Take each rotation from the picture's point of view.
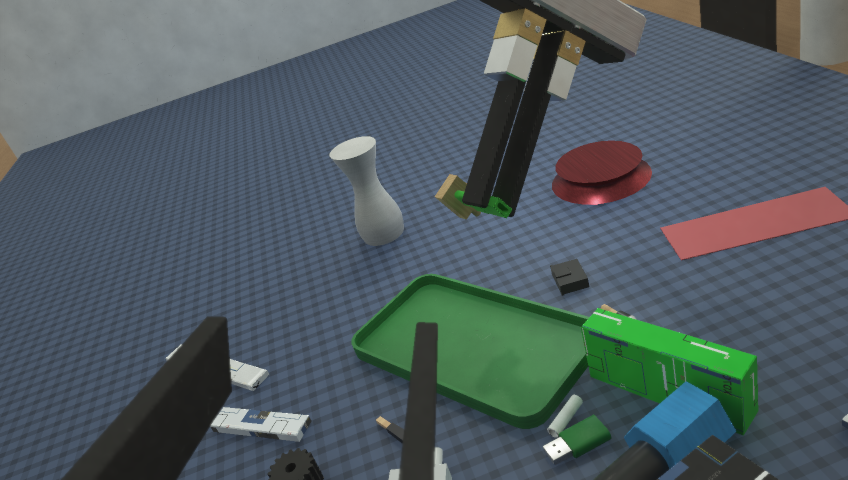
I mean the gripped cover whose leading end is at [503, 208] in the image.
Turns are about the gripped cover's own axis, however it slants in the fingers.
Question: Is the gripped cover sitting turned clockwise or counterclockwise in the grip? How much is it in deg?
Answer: Clockwise, 18.3 degrees
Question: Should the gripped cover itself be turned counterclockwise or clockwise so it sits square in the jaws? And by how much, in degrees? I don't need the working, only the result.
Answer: Counterclockwise, 18.3 degrees
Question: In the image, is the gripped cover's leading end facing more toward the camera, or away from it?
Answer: Toward
